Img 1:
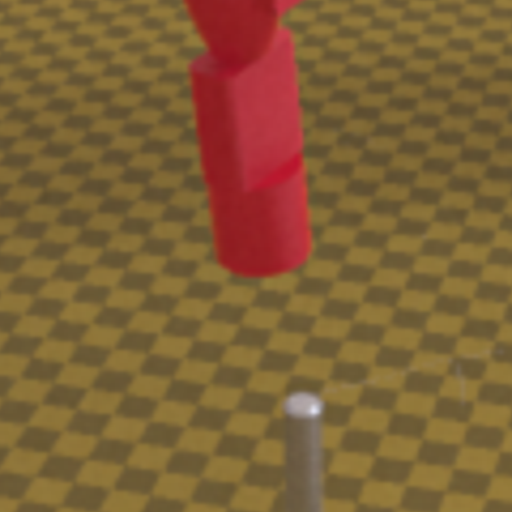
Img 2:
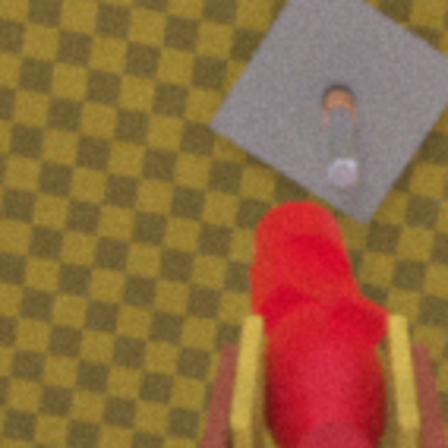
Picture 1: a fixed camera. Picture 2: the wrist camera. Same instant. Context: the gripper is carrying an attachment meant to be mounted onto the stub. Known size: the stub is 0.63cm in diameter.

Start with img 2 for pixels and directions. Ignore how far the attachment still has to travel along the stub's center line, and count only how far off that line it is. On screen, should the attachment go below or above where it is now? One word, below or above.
above
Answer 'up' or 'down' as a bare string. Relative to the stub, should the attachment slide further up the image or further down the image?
up
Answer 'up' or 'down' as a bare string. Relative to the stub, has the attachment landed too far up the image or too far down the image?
down
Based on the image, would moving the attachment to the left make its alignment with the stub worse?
Yes
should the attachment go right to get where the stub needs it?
yes
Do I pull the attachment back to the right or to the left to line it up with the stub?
right
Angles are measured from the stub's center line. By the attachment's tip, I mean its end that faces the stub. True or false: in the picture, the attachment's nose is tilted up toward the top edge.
True
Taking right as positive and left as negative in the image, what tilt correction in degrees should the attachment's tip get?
4.6°
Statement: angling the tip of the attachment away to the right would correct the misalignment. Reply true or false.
true
